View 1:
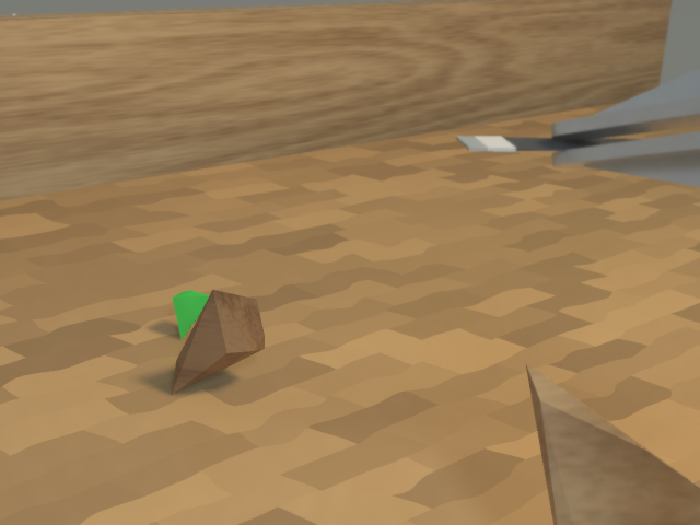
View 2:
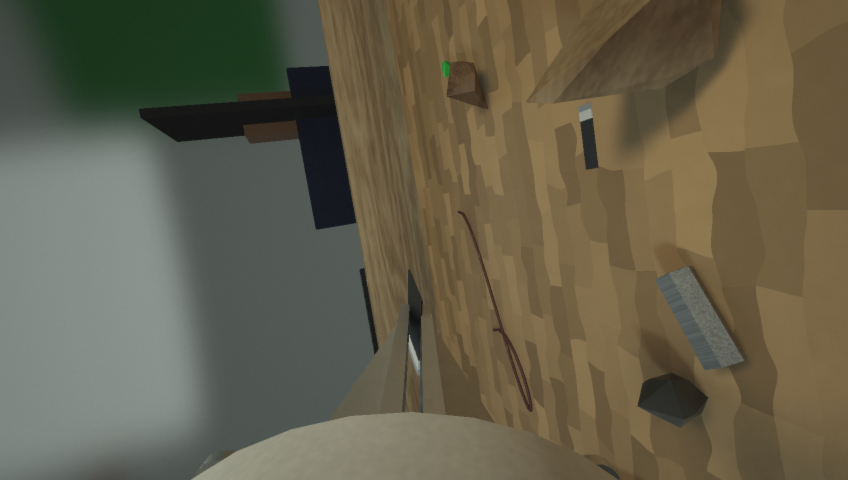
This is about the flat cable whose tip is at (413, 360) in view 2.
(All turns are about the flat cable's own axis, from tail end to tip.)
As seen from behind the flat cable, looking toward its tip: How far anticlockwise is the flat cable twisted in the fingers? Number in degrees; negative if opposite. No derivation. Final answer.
19
